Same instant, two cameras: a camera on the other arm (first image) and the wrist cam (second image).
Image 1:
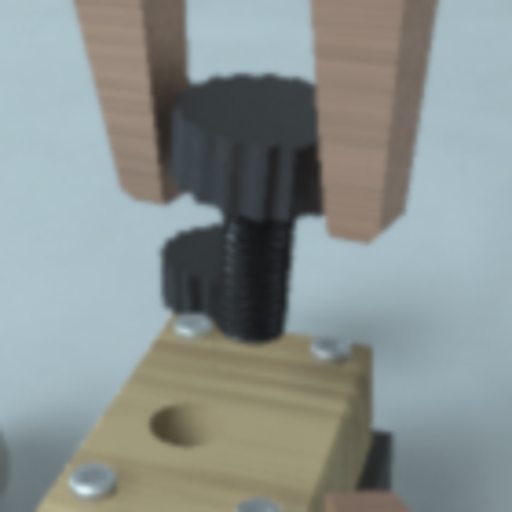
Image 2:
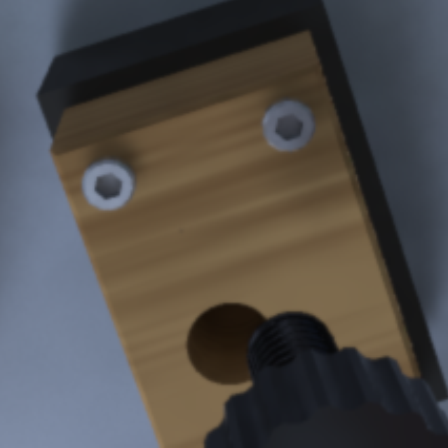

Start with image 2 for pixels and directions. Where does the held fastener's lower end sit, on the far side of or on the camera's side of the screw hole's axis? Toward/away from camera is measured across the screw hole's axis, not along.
Camera's side
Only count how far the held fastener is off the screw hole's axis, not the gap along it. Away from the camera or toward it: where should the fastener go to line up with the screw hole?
Away from it
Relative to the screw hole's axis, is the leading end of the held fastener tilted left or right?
Left
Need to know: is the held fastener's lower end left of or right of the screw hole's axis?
Right
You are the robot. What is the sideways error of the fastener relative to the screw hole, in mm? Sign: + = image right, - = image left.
+6.7 mm
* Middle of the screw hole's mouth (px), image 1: (187, 424)
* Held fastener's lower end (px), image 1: (250, 326)
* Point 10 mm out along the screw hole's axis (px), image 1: (185, 360)
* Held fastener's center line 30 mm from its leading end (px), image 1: (266, 124)
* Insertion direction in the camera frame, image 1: [0.04, 0.96, 0.28]
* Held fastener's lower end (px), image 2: (290, 350)
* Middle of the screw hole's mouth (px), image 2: (230, 344)
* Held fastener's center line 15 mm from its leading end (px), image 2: (313, 424)
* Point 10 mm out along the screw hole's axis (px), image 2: (231, 385)
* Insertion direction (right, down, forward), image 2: [-0.08, -0.18, 0.98]
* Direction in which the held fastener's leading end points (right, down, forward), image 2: [-0.18, -0.18, 0.97]
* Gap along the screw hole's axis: 14.4 mm
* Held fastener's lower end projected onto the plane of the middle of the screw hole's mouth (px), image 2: (283, 293)
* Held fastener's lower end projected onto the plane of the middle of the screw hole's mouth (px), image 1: (250, 419)
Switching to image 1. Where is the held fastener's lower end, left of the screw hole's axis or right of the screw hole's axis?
Right
